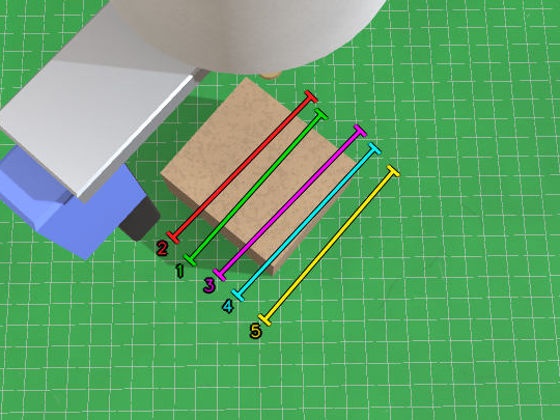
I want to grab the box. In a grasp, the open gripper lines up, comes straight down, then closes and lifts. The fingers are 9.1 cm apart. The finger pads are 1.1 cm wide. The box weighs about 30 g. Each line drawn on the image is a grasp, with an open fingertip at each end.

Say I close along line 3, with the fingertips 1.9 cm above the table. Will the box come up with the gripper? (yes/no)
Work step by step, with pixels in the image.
Open fingertips: [219, 274] and [360, 130]
Way in: clear.
The fingers overlap it by 1.4 cm from their tips.
Width at the pads: 5.7 cm
Once gripped, the pads press on it about 5° from head-on.
Weight: about 30 g
Center of mass: [259, 178], 1.8 cm horizontally from the middle of where it's gripped
The pads can hold that.
Answer: yes
